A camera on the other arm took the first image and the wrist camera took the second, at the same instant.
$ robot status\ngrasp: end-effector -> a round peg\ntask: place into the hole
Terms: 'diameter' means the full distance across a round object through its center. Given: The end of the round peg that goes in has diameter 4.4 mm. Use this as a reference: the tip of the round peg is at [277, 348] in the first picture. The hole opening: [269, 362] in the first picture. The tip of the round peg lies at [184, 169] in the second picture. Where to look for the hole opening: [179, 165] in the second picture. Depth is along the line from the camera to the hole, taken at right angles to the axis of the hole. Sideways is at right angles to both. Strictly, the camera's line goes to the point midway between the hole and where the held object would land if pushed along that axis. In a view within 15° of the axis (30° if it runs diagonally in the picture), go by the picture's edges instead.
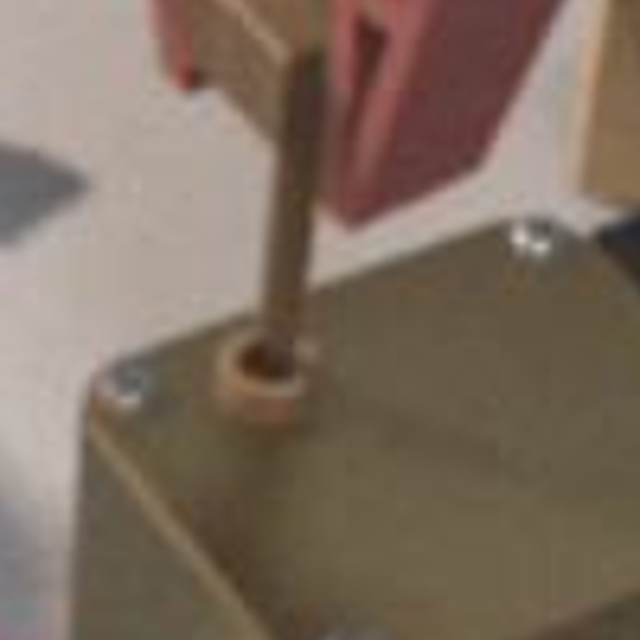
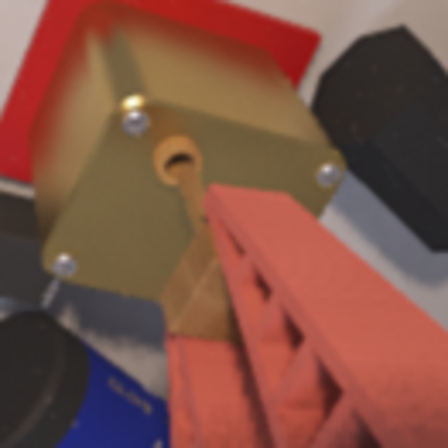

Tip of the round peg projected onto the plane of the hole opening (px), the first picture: [276, 358]

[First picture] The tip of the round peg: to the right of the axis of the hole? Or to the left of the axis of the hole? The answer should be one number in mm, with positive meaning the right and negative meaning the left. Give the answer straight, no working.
+0.6
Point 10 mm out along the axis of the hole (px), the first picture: [278, 278]

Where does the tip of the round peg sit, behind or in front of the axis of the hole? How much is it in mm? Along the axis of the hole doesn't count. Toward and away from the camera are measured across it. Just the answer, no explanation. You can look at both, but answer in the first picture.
Behind, 0.6 mm

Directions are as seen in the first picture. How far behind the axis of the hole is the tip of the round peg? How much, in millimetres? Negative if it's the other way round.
+0.6
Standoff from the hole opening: 1.2 mm
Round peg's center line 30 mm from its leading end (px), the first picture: [306, 80]
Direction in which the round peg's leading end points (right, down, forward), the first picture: [-0.06, 0.65, 0.76]
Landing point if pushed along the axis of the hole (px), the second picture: [183, 166]
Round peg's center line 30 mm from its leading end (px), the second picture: [221, 264]
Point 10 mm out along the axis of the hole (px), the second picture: [190, 194]
